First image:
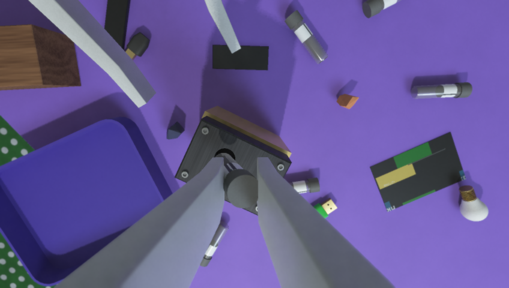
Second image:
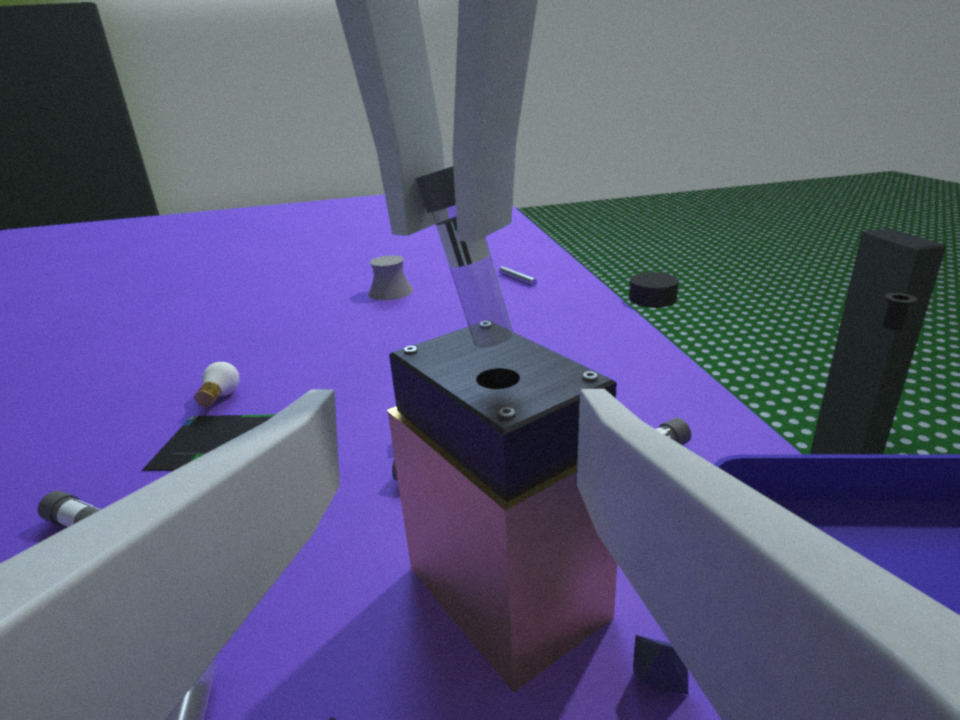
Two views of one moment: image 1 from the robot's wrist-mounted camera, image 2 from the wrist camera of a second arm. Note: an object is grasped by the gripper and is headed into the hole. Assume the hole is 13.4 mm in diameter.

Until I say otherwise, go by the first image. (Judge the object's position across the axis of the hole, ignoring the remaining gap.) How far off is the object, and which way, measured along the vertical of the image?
1 mm toward the top
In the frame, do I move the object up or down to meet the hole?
down
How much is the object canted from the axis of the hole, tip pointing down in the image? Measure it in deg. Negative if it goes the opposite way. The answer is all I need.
0.1
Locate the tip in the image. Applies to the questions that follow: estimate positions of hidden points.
(222, 162)
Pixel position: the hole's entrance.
(224, 158)
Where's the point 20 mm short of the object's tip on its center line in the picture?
(229, 172)
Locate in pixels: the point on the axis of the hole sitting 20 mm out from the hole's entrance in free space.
(221, 167)
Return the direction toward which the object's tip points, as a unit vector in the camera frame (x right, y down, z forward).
[-0.28, -0.18, 0.94]
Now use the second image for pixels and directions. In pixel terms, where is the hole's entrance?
(497, 378)
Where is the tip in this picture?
(494, 340)
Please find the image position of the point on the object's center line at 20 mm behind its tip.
(474, 274)
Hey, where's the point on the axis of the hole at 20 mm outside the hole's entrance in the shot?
(494, 316)
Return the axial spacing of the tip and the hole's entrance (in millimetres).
13
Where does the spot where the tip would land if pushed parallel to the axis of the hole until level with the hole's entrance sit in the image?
(496, 379)
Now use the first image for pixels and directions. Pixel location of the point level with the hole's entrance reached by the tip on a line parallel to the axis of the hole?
(224, 157)
